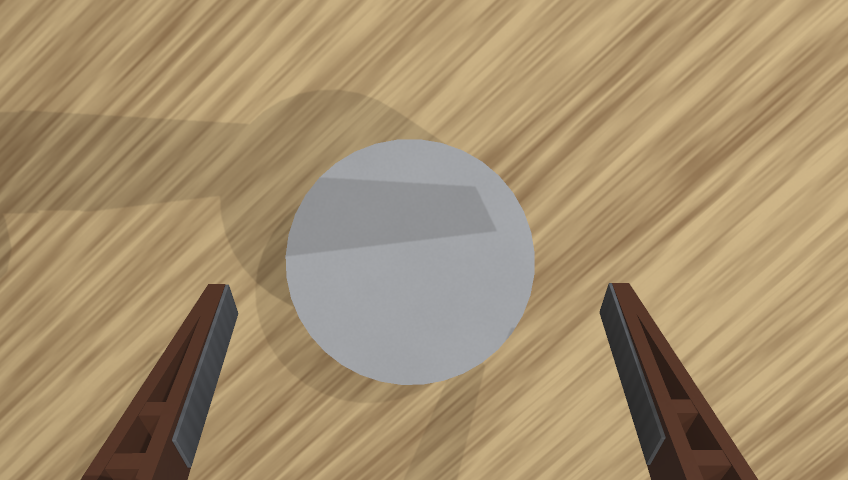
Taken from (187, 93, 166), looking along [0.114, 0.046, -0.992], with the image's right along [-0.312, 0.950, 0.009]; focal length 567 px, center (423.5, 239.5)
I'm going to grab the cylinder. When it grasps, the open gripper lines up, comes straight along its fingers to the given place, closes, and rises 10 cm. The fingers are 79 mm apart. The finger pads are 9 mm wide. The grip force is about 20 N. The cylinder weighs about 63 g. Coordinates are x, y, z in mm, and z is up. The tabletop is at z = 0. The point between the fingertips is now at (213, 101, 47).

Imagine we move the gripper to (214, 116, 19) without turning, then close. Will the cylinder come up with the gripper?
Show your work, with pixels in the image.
Open fingertips: (322, 296) and (620, 295)
Their height above the table: 19 mm
Way in: a finger hits the cylinder at (318, 325).
Answer: No.

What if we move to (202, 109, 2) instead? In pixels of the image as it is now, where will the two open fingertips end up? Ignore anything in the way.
(318, 236) and (589, 235)

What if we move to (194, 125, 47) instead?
(367, 246) and (739, 246)

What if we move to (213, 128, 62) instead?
(345, 358) and (758, 356)
